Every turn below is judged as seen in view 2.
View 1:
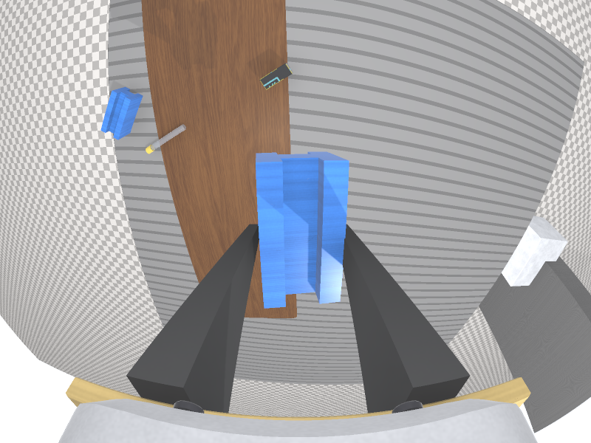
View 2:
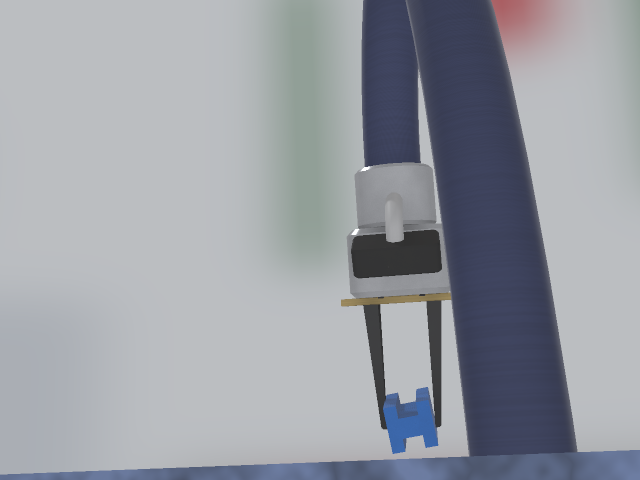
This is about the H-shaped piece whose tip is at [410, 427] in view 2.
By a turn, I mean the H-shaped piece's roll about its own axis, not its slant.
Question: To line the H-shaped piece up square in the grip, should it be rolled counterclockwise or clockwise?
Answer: Clockwise
